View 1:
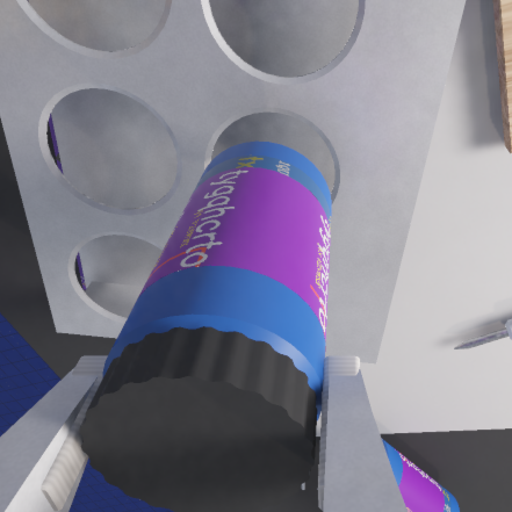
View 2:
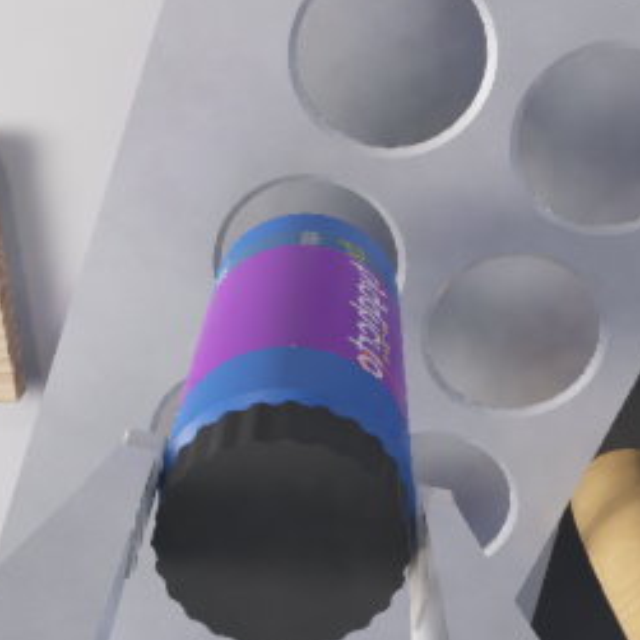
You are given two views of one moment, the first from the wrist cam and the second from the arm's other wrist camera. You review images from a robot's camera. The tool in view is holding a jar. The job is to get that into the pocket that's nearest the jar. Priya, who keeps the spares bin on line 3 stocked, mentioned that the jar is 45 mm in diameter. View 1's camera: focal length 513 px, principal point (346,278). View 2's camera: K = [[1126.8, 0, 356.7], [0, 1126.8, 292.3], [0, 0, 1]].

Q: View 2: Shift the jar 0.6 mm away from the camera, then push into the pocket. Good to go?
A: Yes. It's already straight, so go ahead.
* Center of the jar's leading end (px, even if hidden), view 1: (266,202)
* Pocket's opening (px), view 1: (272,174)
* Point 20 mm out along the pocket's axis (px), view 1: (266,200)
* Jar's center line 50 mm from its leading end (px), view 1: (242,292)
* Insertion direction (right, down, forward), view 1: [0.00, -0.59, 0.81]
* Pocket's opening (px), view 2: (309,265)
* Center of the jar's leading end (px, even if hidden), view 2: (306,296)
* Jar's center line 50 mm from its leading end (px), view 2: (296,399)
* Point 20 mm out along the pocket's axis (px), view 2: (306,297)
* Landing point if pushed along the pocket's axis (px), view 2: (310,263)
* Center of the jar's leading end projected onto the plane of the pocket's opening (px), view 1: (272,176)
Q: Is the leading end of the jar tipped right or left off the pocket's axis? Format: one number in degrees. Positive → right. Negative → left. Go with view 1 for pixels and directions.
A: 0
